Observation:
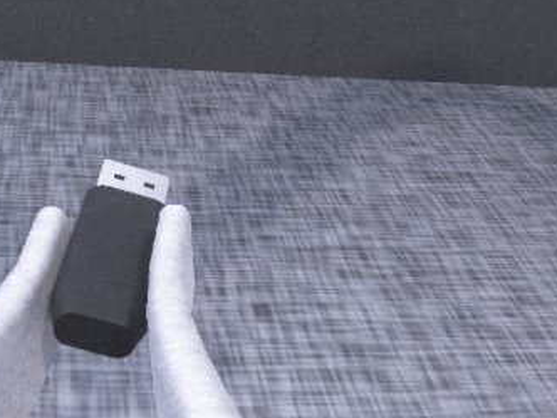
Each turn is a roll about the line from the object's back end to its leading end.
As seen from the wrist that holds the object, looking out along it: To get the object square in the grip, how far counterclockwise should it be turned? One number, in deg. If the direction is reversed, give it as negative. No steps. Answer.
19
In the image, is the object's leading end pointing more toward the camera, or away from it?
Away
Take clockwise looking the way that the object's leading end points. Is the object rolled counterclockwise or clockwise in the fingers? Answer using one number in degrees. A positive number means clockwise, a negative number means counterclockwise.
19
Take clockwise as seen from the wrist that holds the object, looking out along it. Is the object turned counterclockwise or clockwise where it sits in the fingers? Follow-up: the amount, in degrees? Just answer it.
Clockwise, 19°
